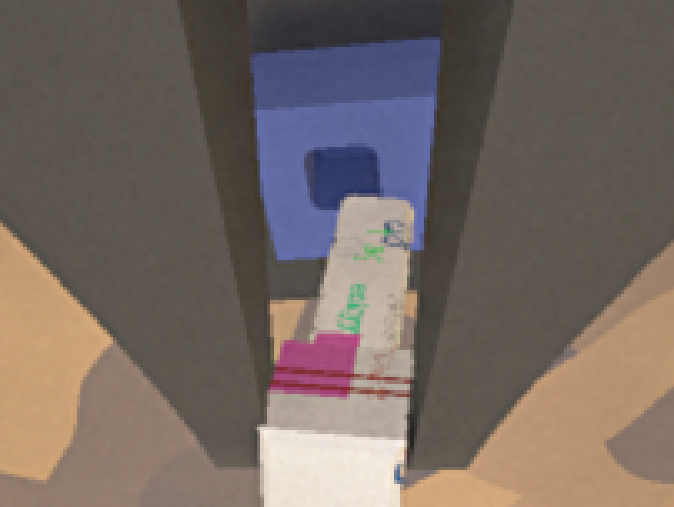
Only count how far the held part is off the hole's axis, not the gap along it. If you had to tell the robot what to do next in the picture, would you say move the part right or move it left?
I'd say move it left.
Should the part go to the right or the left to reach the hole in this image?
The left
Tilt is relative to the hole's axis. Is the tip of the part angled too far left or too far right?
Too far right
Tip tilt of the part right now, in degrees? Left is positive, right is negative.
-5°
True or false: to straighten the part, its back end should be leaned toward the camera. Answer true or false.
false
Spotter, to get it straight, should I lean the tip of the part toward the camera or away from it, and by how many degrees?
Toward the camera, 10°
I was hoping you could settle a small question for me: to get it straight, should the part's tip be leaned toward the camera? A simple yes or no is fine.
Yes
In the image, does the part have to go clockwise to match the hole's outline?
No.
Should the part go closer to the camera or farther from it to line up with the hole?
Closer
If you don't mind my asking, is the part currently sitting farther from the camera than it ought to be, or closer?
farther
